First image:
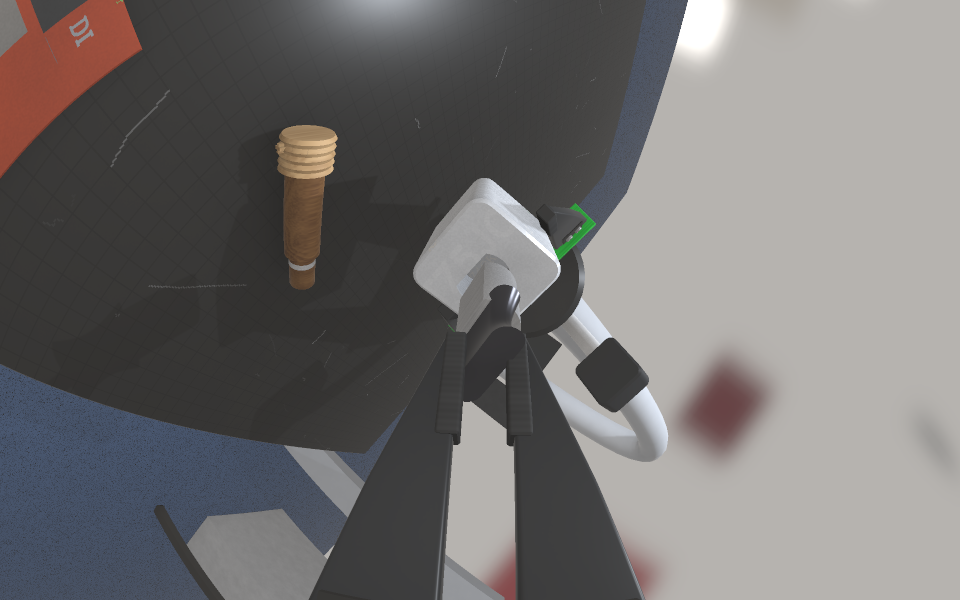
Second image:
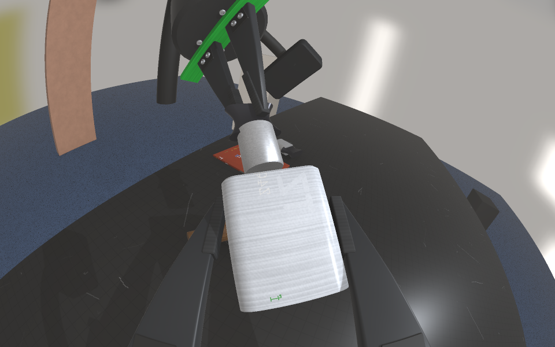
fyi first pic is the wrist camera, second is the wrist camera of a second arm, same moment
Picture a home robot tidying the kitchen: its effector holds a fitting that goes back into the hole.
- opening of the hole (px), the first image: x=483, y=279
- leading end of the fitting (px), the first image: x=486, y=287
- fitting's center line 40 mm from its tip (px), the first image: x=485, y=360
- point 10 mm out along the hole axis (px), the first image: x=482, y=290
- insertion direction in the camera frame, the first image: [0.04, -0.46, 0.89]
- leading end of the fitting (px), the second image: x=264, y=170
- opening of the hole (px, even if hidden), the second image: x=263, y=188
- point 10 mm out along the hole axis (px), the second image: x=260, y=171
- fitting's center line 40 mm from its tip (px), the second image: x=250, y=111
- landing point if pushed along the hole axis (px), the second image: x=267, y=187
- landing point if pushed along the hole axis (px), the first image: x=487, y=276

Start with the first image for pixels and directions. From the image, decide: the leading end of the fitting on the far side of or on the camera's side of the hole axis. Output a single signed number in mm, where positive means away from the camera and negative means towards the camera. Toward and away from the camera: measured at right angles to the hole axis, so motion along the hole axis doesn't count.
-1.8

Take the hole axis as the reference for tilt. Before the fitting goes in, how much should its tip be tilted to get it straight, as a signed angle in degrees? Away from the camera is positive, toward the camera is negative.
+5°

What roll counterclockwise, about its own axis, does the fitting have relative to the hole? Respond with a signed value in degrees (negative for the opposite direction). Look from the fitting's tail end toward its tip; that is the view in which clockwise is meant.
10

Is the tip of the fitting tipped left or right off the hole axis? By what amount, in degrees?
left, 1°

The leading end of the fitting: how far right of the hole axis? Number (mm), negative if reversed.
1.5

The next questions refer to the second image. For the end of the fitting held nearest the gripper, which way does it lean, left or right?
left

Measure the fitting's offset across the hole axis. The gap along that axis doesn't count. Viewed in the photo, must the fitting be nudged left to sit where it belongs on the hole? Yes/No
Yes

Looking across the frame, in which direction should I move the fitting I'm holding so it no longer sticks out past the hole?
To the left.
